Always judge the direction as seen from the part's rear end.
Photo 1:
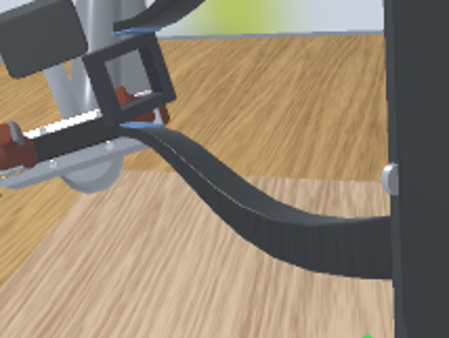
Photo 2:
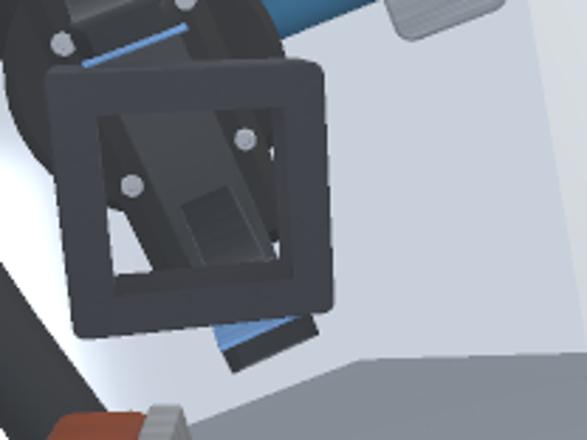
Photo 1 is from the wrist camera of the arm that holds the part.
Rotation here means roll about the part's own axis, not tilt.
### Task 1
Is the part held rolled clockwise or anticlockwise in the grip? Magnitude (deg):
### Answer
19° anticlockwise
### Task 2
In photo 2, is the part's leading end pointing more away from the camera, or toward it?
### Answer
Toward
